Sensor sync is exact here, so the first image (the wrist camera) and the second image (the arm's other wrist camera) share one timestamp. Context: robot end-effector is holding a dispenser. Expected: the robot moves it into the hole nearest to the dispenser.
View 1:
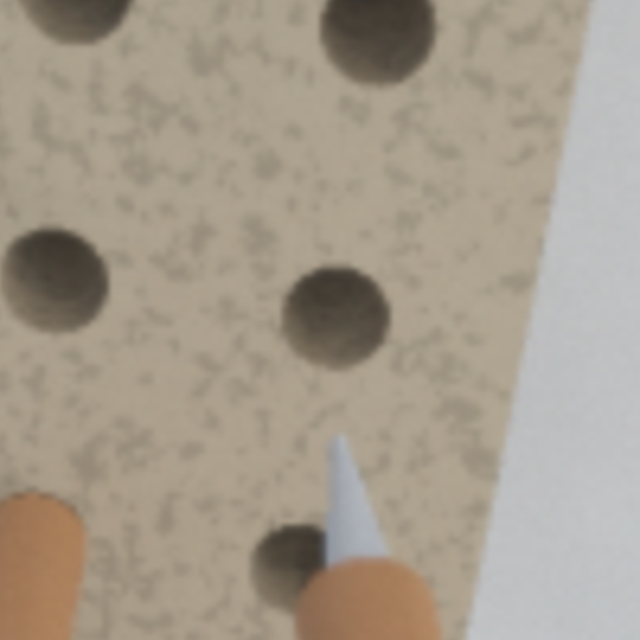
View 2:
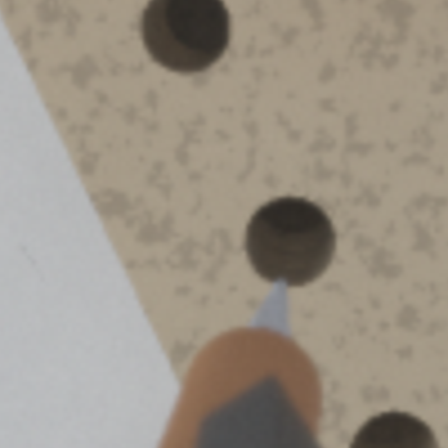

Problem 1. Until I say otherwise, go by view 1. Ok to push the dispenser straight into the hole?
No. Swing the dispenser's rear end 3 degrees to the left, pivoting on its tip. Then slide it straight in.
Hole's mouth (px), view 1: (335, 318)
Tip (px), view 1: (338, 441)
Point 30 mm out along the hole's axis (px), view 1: (339, 436)
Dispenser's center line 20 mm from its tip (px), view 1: (353, 536)
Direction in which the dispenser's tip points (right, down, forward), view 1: [-0.06, -0.58, 0.81]
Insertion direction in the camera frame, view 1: [-0.01, -0.58, 0.82]
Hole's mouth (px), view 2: (290, 241)
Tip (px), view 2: (280, 286)
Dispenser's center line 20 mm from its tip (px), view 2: (266, 342)
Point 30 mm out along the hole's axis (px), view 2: (285, 299)
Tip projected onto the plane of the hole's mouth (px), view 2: (285, 233)
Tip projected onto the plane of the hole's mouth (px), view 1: (334, 329)
